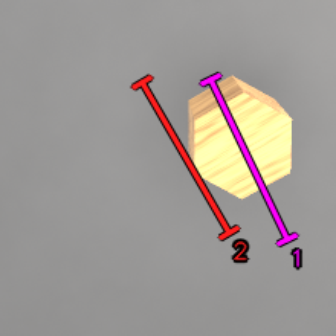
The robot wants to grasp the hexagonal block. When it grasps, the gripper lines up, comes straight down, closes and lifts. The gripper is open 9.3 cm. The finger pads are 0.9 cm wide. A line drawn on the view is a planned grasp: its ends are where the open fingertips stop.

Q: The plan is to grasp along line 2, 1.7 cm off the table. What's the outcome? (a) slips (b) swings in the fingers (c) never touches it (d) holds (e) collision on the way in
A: a
